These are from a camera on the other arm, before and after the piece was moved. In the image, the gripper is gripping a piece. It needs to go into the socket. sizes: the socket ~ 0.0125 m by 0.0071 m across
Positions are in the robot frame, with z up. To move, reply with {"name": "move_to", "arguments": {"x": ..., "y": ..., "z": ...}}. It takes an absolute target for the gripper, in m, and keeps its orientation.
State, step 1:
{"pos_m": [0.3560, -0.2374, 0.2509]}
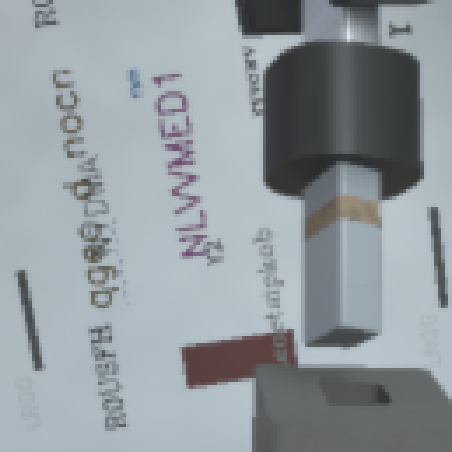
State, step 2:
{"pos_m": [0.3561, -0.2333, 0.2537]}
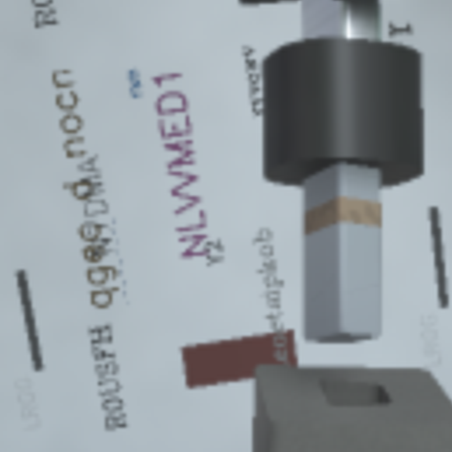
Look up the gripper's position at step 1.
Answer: [0.3560, -0.2374, 0.2509]
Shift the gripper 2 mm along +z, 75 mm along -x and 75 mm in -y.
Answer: {"name": "move_to", "arguments": {"x": 0.2811, "y": -0.3083, "z": 0.2557}}
